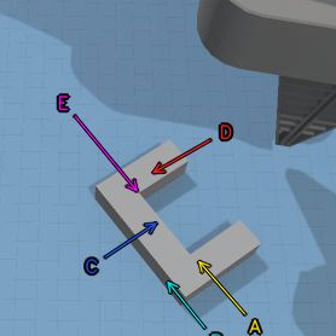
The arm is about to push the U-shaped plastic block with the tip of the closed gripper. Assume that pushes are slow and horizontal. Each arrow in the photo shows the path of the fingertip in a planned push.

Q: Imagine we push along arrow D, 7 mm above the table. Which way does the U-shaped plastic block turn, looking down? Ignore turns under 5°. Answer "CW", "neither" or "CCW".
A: CCW
